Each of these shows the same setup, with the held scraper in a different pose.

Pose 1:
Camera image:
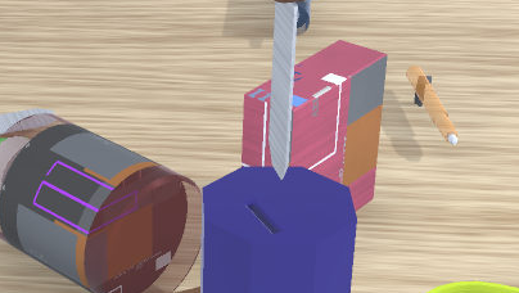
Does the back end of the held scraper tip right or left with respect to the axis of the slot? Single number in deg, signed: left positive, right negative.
0
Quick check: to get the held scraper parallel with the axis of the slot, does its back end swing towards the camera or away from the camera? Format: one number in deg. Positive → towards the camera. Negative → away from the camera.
0
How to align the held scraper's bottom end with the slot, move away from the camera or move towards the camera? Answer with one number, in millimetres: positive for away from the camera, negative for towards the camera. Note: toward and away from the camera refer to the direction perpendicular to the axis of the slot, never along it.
-2.0

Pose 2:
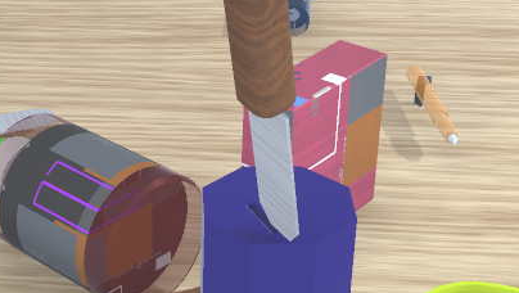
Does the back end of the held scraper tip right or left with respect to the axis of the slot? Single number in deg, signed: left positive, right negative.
6
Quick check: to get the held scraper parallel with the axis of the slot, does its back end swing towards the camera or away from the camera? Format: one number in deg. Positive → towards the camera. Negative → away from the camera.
-20
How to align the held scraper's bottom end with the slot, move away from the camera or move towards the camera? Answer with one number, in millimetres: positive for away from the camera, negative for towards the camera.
12.4

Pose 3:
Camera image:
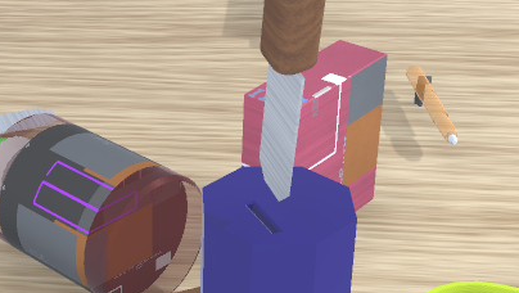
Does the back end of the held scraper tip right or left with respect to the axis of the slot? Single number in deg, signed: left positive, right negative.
-2
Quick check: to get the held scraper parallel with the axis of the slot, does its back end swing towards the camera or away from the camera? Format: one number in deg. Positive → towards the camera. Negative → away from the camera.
-21
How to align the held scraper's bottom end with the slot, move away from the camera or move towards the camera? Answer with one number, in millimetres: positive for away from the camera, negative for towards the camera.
-1.6

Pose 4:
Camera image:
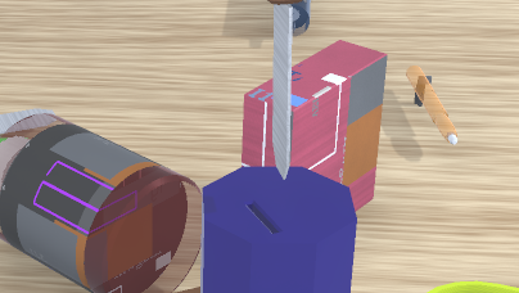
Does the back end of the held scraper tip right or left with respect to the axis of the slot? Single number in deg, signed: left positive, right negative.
2
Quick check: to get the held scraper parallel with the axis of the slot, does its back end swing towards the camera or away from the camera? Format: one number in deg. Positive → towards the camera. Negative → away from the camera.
2
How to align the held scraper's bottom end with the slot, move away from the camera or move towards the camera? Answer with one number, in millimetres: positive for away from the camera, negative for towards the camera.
-10.9

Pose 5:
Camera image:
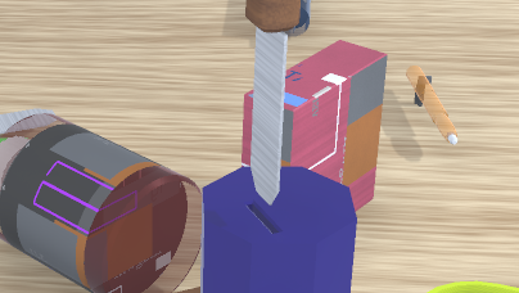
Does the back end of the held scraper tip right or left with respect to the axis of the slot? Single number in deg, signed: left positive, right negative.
0
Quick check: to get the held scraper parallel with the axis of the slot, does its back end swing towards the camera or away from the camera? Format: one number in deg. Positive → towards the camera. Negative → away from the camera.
0
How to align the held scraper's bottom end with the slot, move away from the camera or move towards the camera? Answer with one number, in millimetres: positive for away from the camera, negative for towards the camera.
0.0
